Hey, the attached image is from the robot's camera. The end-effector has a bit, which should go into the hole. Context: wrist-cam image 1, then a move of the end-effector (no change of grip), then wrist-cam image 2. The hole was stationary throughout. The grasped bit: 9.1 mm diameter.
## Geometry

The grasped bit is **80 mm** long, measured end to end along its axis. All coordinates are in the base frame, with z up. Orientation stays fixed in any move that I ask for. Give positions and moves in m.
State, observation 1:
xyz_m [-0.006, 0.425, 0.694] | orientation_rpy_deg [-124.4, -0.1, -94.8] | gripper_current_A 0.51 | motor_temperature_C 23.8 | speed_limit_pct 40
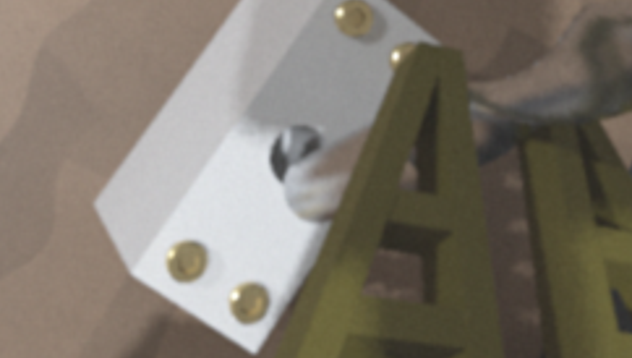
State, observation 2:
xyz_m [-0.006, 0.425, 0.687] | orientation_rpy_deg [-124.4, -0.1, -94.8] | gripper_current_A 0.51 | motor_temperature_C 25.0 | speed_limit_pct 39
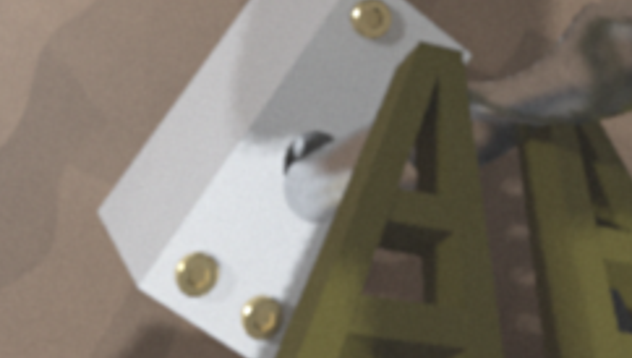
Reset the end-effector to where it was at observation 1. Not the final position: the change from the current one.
[0.000, 0.000, 0.007]

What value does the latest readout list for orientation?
[-124.4, -0.1, -94.8]
